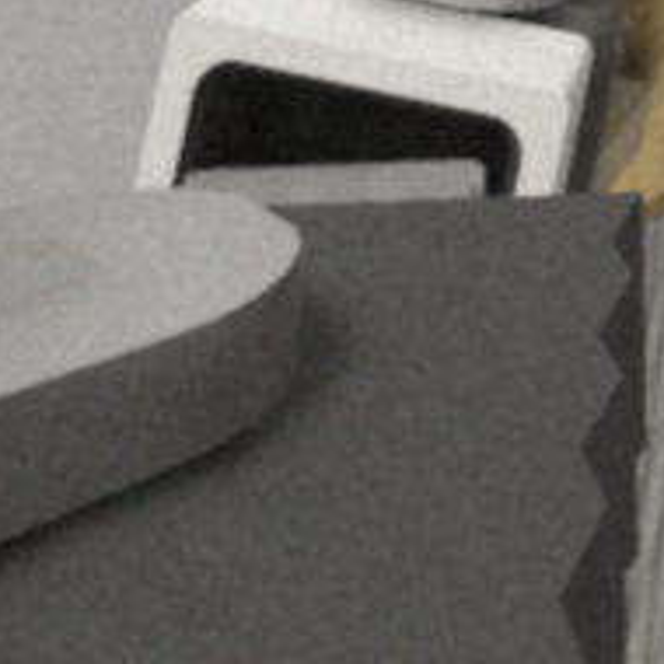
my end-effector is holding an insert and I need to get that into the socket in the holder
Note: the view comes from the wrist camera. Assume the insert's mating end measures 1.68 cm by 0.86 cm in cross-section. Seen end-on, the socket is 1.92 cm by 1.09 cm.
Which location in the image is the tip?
(340, 236)
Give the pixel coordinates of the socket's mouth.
(343, 189)
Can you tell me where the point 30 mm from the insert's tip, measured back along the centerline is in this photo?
(187, 558)
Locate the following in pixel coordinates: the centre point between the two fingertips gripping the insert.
(268, 485)
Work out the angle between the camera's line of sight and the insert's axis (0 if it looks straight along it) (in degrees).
26°
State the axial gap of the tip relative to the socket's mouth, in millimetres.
7.7 mm
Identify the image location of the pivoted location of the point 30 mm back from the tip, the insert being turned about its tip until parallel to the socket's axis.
(152, 517)
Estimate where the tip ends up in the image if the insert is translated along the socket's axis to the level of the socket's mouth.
(372, 188)
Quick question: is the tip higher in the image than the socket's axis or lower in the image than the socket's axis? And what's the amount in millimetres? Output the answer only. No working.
higher, 0.1 mm
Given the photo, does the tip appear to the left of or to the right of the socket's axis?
right
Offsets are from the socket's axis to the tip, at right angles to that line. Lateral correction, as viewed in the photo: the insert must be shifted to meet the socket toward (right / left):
Left
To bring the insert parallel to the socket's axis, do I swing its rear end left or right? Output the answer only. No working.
left
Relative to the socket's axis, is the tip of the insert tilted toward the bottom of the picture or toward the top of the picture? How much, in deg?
up, 3°
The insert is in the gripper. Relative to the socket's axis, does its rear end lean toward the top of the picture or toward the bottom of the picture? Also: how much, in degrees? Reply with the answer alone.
down, 3°
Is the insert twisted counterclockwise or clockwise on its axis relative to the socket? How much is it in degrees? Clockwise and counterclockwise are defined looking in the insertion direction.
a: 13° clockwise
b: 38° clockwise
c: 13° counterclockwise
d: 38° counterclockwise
c
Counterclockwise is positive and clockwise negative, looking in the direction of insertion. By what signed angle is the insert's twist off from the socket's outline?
+13°
